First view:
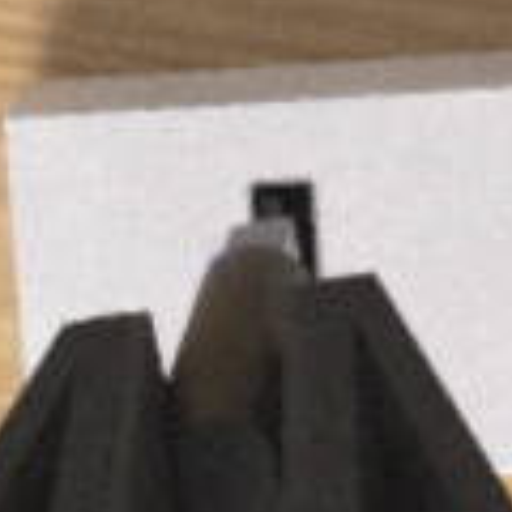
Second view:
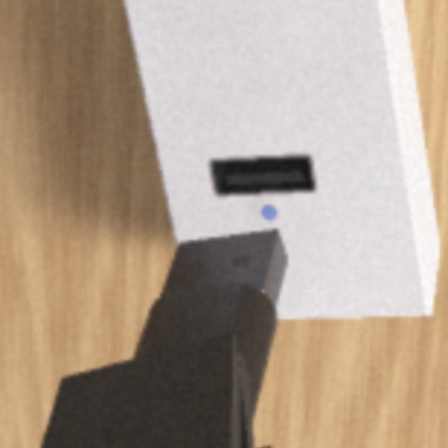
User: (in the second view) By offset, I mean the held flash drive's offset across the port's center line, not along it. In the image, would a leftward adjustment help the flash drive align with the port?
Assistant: No
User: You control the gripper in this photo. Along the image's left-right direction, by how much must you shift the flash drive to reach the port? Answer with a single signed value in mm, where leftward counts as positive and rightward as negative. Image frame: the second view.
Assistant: -0.7 mm
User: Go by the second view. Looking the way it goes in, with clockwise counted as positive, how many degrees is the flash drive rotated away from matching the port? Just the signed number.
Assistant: -6
